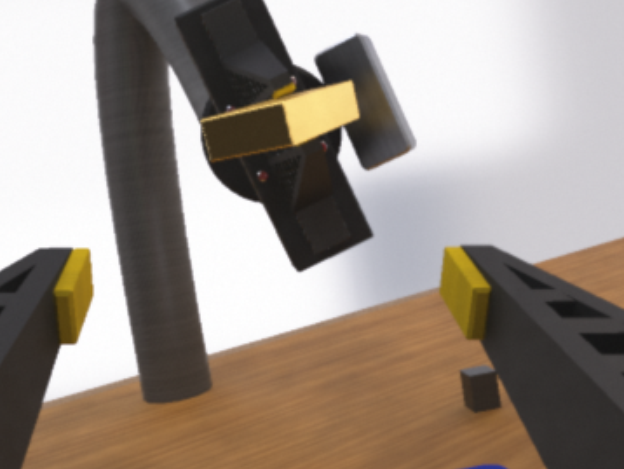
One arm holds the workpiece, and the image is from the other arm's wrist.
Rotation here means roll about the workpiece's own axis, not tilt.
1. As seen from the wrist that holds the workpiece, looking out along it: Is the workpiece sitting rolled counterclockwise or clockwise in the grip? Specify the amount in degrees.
13° counterclockwise
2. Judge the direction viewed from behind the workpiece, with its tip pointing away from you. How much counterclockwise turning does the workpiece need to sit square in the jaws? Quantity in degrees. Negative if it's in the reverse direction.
-13
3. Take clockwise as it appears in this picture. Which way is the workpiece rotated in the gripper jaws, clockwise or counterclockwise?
clockwise
